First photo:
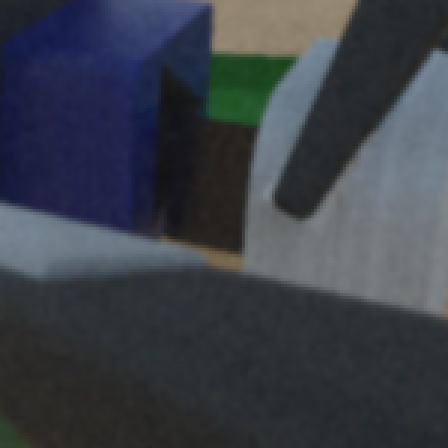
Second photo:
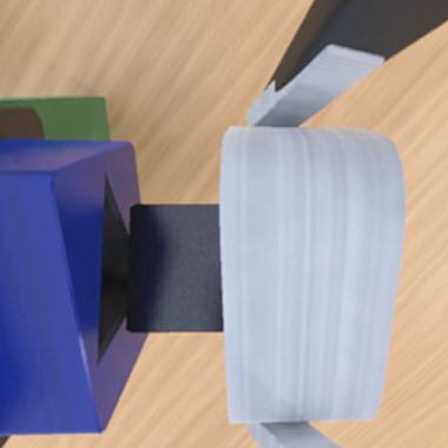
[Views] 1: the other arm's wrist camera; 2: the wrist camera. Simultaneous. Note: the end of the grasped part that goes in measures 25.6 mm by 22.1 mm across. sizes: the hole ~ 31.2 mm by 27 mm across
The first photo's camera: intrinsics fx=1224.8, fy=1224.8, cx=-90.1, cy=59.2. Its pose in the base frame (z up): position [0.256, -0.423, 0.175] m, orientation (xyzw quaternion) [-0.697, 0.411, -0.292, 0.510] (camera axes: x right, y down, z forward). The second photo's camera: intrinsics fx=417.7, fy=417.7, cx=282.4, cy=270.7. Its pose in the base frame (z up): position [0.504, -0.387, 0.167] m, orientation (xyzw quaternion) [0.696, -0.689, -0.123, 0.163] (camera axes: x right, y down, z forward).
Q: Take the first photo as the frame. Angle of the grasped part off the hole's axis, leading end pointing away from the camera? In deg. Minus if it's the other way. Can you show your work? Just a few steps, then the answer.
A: If it were straight, the grasped part would be seen about 75° from end-on
It's seen about 75° from end-on
Its rear end leans 75 - 75 = 0°
Answer: 0

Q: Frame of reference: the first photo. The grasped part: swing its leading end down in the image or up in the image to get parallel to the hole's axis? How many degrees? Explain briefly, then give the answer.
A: Leading end at [179, 162]
30 mm back along its center line: [343, 193]
If it were straight, that would be at [343, 193]
The difference has a component of 0.2 px up in the image
At about 5.61 px/mm, that's 0.2 / 5.61 = 0.0 mm
Its rear end leans asin(0.0 / 30) = 0° that way
Answer: 0°

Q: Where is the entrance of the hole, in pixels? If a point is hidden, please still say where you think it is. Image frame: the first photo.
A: [173, 133]

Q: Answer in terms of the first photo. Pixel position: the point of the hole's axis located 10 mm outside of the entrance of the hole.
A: [225, 142]

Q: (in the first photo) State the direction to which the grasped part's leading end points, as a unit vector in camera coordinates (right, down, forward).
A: [-0.87, -0.14, 0.47]

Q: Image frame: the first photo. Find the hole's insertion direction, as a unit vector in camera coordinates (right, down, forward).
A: [-0.87, -0.14, 0.47]

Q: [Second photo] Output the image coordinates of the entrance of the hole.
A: [119, 272]

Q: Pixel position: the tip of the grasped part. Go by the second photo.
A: [138, 271]

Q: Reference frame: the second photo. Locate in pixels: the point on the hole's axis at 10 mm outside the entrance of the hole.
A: [170, 272]

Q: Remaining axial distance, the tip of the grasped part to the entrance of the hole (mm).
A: 2.1 mm

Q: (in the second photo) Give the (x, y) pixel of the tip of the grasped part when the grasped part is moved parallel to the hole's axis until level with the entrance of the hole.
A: [128, 271]

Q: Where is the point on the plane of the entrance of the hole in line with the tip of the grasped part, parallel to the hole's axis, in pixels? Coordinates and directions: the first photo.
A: [169, 160]

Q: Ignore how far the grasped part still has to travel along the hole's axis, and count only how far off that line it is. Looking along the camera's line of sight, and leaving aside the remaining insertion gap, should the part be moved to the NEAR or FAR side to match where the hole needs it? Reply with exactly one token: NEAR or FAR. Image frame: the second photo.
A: NEAR

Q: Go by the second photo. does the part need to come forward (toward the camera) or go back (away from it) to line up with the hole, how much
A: forward, 5.3 mm

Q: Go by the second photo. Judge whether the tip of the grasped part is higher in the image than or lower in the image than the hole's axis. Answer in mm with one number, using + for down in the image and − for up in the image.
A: -0.3
